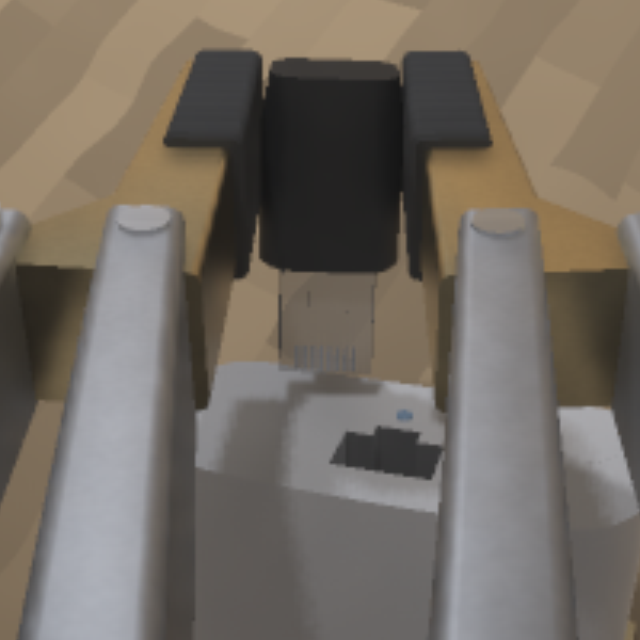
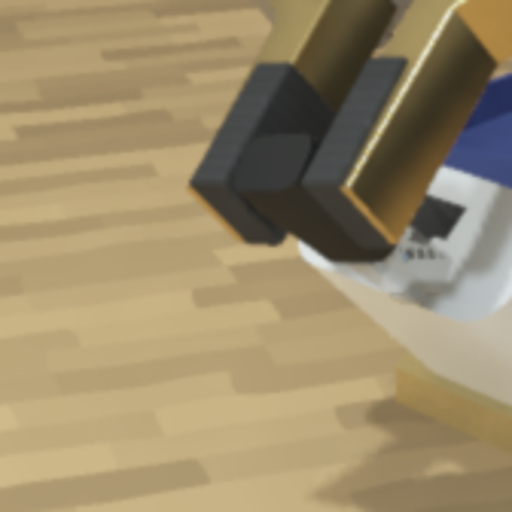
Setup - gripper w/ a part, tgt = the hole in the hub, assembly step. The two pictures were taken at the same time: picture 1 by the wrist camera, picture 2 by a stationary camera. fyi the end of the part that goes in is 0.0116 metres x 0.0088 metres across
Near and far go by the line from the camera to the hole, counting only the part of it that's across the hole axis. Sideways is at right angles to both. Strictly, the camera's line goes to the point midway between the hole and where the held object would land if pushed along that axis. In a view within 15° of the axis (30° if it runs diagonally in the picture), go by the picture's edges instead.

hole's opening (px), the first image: [387, 455]
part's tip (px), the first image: [325, 362]
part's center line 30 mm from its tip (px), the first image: [332, 141]
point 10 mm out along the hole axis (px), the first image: [389, 386]
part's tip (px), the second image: [423, 277]
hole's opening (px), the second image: [435, 216]
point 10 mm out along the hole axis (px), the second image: [402, 185]
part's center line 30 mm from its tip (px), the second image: [309, 190]
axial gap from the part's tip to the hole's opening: 4.0 mm
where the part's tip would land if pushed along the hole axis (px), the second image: [436, 289]
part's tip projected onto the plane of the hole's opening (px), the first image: [324, 387]
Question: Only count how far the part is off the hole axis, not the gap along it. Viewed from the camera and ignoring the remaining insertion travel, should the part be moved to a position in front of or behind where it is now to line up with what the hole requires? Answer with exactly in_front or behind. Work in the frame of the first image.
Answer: in_front
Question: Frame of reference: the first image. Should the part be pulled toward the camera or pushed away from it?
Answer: pulled
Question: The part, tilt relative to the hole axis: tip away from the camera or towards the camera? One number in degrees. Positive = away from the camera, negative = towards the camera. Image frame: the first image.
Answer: -4
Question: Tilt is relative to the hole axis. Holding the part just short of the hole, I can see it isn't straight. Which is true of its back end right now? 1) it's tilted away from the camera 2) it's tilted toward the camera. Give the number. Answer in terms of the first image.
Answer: 1
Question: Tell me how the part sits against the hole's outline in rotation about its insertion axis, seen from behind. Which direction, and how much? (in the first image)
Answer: Counterclockwise, 15 degrees
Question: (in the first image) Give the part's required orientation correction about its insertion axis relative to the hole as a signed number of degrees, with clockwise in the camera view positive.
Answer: 15°
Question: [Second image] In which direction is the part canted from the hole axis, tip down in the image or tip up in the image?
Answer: up
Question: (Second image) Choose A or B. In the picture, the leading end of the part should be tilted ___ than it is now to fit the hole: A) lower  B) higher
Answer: A
